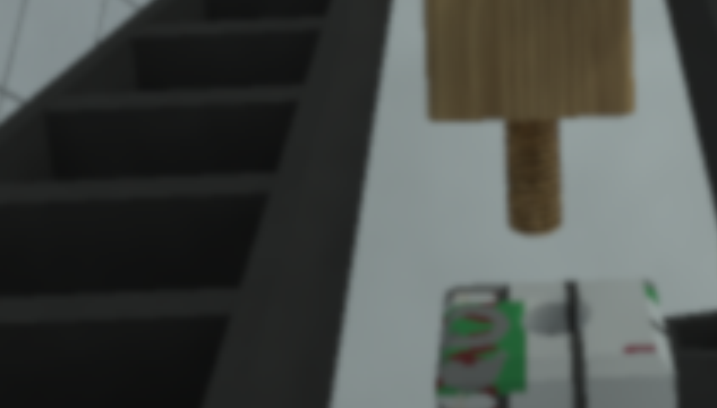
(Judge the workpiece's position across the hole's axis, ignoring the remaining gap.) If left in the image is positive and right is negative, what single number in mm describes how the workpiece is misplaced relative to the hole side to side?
+2.0 mm
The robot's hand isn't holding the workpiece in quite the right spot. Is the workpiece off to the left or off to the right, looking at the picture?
It's off to the left.
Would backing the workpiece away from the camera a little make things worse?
Yes
